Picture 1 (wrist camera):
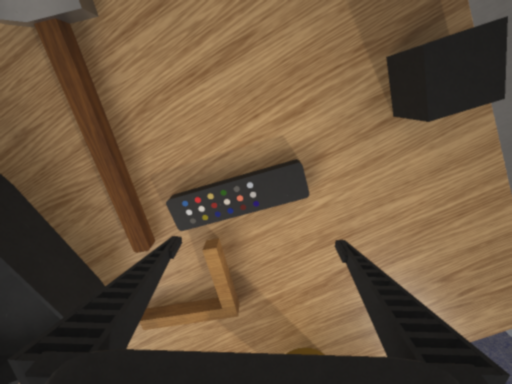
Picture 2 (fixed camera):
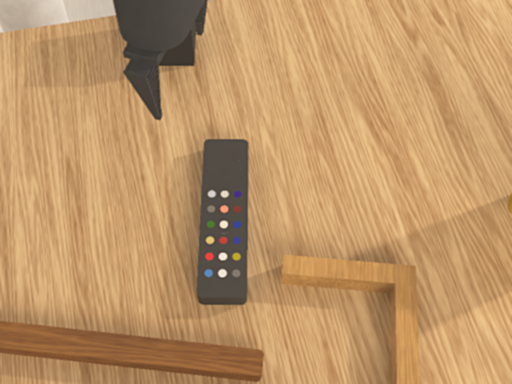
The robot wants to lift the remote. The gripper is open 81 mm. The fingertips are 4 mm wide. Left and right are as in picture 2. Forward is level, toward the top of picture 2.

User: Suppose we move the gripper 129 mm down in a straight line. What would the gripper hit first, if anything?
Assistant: Nothing
